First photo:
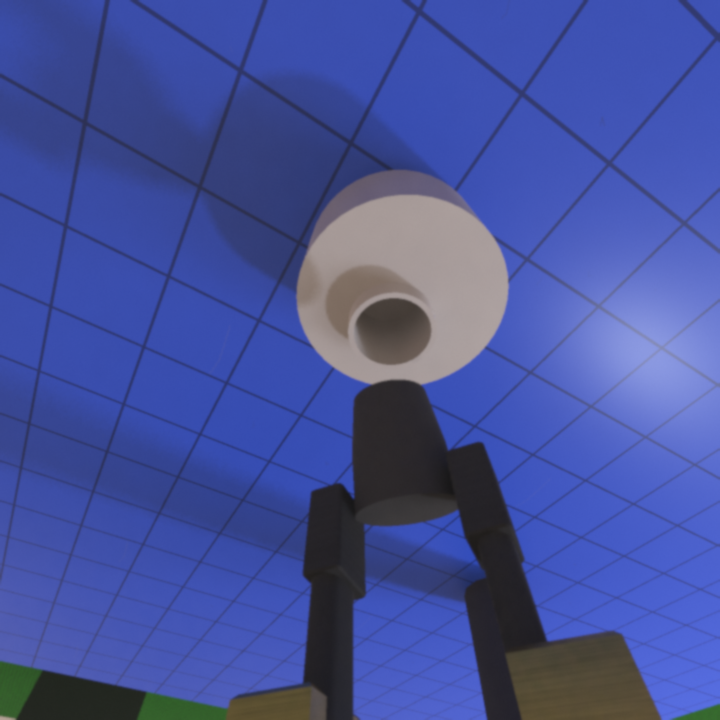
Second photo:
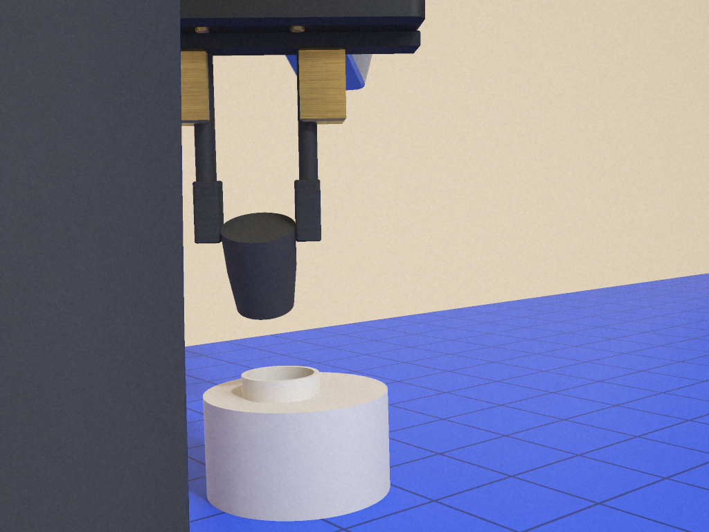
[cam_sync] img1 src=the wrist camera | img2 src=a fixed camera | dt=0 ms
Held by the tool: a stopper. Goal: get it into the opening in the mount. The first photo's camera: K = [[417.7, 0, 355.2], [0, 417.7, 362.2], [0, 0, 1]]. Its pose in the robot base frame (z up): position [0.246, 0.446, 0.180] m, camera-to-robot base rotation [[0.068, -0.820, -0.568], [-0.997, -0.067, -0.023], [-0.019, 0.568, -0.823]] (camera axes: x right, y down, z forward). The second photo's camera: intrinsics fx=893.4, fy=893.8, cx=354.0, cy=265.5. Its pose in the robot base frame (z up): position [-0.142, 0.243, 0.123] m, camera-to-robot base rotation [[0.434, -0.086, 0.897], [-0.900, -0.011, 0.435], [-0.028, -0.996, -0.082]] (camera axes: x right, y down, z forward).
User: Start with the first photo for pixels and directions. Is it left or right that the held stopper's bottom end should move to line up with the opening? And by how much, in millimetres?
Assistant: Right, 2.8 mm
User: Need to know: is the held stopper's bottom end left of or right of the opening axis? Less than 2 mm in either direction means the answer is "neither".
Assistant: Left
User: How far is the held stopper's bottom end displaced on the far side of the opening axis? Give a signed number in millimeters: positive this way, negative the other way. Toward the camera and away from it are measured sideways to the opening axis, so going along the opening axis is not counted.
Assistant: 6.7
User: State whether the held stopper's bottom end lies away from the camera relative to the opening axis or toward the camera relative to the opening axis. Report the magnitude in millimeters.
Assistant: Away, 6.7 mm
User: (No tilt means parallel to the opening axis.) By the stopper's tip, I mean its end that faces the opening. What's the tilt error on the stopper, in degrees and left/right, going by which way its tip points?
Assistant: 5° left
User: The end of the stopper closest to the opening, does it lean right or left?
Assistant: It leans left.
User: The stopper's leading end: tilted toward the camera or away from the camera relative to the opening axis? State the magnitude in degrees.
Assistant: Toward, 21°
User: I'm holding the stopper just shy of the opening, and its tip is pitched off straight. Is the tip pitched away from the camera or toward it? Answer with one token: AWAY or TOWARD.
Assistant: TOWARD
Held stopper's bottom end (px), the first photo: (389, 399)
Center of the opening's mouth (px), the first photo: (392, 333)
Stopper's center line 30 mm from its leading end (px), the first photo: (406, 494)
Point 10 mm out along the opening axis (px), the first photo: (393, 348)
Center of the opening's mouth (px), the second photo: (280, 373)
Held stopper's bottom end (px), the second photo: (265, 305)
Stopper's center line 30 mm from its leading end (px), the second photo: (258, 237)
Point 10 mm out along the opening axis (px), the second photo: (279, 349)
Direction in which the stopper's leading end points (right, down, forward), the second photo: [0.04, 0.90, 0.44]
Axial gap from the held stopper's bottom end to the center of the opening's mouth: 28.7 mm
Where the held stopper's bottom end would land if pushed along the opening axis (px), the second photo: (268, 376)
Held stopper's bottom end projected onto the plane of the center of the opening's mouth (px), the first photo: (385, 349)
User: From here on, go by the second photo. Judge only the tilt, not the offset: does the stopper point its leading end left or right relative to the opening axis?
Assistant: Right
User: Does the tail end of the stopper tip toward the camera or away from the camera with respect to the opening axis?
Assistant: Toward
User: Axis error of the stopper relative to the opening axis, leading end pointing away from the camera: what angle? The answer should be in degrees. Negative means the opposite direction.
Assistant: 21
